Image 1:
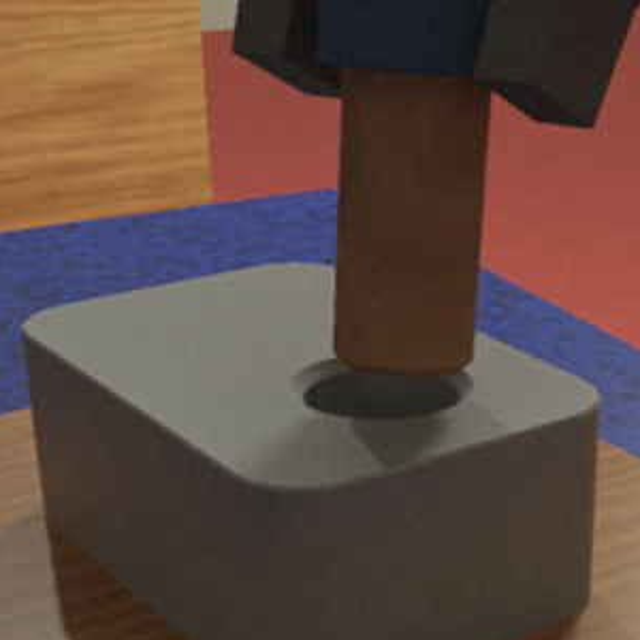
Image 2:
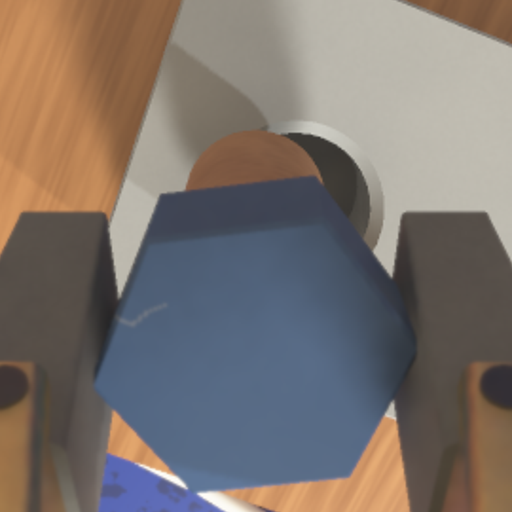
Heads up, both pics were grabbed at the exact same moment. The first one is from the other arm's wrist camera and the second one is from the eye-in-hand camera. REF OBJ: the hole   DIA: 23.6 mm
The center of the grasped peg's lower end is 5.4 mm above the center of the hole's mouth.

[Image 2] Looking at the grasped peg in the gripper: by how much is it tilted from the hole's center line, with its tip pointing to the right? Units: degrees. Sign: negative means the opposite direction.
-1
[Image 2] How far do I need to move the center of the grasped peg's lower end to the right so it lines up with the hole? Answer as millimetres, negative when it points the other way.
6.1
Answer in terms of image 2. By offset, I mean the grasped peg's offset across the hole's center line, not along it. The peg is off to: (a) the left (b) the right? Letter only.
a
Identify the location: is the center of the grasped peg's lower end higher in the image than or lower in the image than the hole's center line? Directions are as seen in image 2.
higher
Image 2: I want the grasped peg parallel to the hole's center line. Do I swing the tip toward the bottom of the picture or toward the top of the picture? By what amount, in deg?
down, 8 degrees
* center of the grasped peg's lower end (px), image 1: (402, 364)
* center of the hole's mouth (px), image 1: (381, 384)
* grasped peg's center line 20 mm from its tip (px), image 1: (410, 223)
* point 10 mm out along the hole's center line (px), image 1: (380, 319)
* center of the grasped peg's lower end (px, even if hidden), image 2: (254, 196)
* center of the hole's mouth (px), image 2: (295, 211)
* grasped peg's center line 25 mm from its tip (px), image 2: (254, 255)
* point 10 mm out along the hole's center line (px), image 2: (296, 223)
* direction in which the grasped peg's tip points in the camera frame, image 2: [0.00, -0.43, 0.90]
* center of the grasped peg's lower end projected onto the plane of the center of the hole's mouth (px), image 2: (255, 191)
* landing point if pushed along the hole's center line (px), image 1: (403, 399)
